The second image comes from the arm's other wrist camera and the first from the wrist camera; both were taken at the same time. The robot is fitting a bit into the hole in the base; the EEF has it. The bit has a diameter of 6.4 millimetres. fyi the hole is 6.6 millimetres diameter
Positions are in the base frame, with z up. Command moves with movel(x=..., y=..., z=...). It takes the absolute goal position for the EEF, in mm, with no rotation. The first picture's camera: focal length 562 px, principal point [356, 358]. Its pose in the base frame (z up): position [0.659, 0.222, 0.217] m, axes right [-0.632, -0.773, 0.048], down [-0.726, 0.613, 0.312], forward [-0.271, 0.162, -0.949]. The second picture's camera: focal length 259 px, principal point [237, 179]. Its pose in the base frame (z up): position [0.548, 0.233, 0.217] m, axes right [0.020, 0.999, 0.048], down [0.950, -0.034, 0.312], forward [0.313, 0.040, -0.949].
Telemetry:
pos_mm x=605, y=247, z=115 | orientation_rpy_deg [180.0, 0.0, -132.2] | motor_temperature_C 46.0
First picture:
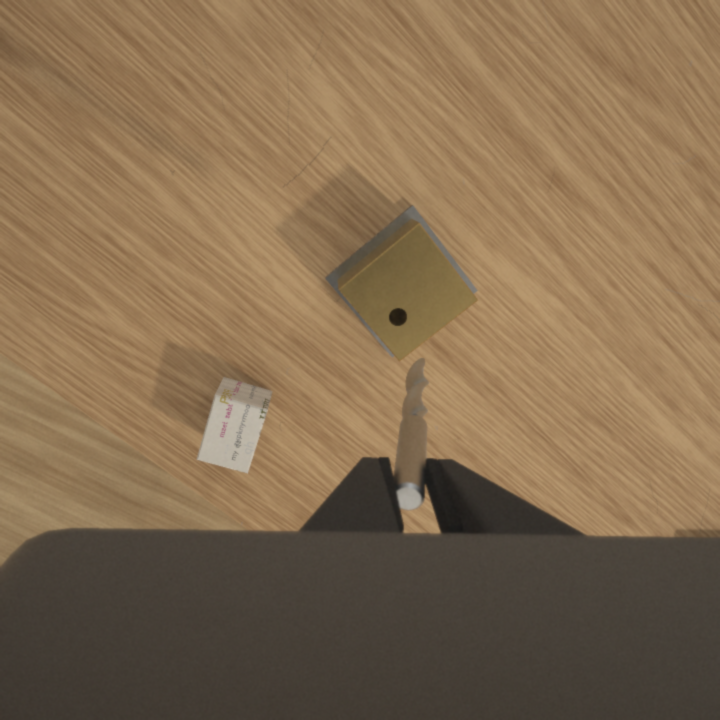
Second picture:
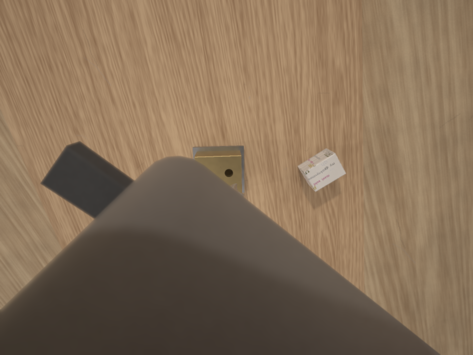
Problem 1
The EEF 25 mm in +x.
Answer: movel(x=630, y=247, z=115)
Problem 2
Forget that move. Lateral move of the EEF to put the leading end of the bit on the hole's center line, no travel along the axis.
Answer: movel(x=609, y=245, z=115)
